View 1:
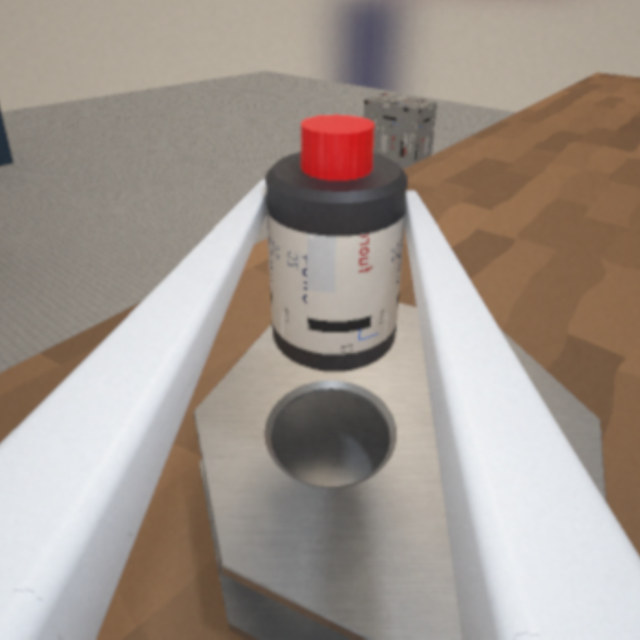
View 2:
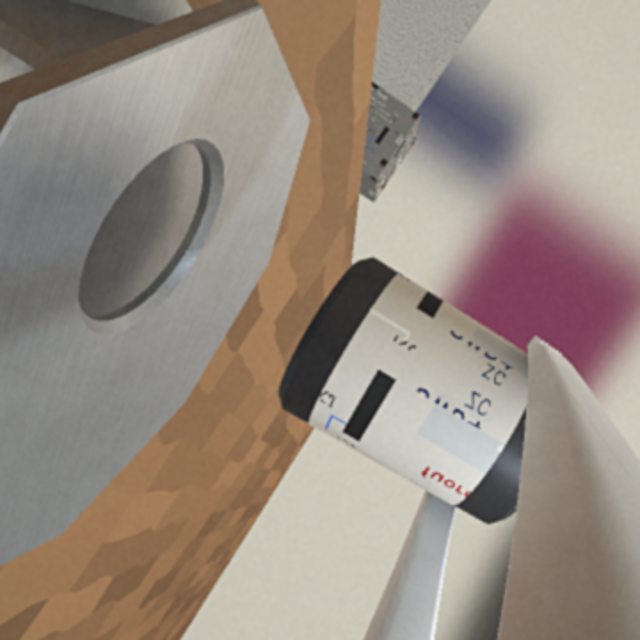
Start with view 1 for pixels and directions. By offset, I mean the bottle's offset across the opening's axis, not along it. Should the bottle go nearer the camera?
Yes
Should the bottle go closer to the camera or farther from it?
Closer
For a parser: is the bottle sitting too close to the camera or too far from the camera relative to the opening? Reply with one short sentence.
It is too far from the camera.
